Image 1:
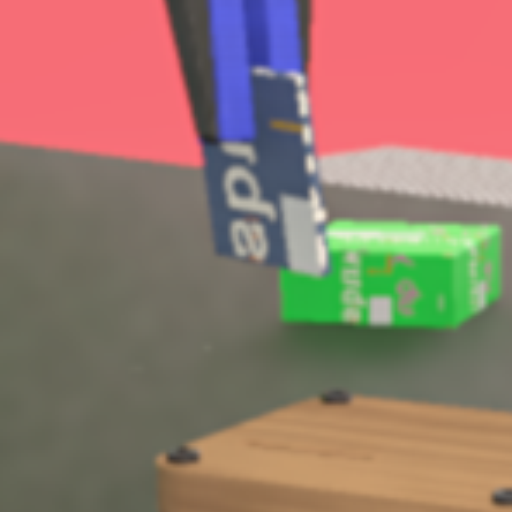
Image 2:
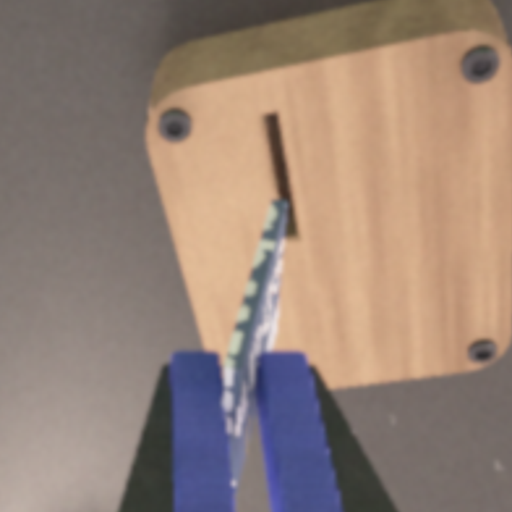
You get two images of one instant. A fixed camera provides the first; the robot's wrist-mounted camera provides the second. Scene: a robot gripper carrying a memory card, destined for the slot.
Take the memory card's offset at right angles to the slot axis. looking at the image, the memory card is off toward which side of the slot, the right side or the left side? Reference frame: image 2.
the left side
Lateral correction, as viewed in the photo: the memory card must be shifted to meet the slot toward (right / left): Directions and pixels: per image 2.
Right
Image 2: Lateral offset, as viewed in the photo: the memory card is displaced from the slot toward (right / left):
Left
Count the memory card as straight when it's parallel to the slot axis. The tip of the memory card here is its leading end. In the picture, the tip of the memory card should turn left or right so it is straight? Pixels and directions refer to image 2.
left
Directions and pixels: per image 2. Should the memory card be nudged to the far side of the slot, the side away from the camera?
Yes
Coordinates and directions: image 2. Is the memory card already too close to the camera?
Yes
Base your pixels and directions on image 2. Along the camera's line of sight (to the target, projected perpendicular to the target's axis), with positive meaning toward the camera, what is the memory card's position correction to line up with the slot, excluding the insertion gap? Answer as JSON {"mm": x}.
{"mm": -5}
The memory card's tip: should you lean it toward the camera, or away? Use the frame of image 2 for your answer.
away
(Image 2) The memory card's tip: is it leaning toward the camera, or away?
toward
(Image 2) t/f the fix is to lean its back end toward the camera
true
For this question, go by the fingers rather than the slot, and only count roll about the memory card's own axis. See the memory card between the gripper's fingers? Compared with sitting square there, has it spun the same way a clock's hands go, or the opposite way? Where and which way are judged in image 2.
It has spun the opposite way to a clock's hands, by 2°.
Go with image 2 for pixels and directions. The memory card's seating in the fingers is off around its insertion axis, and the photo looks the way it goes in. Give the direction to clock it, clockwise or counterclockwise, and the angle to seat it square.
clockwise, 2°
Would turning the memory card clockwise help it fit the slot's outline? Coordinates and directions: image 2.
No.
